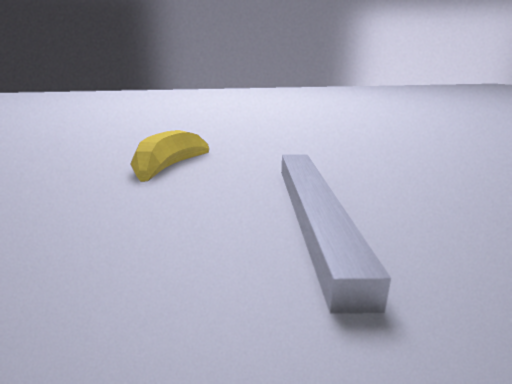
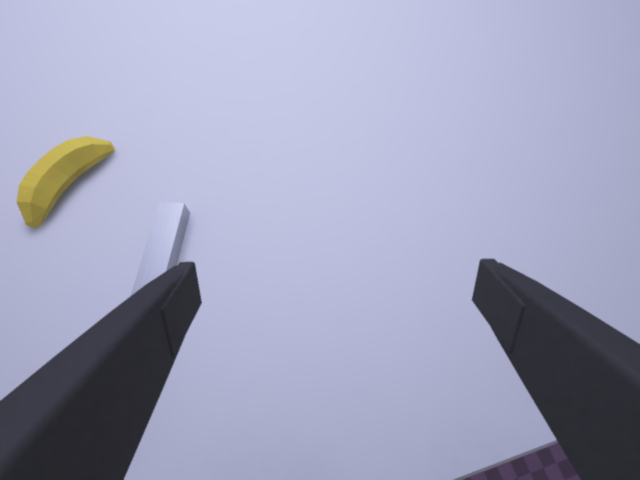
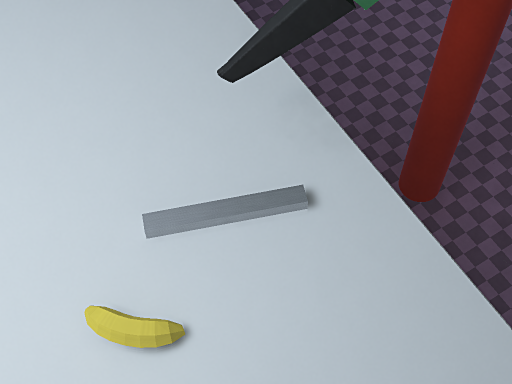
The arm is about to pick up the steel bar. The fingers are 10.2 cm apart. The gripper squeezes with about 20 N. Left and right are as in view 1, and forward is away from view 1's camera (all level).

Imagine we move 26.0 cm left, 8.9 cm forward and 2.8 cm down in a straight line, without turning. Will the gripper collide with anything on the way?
No
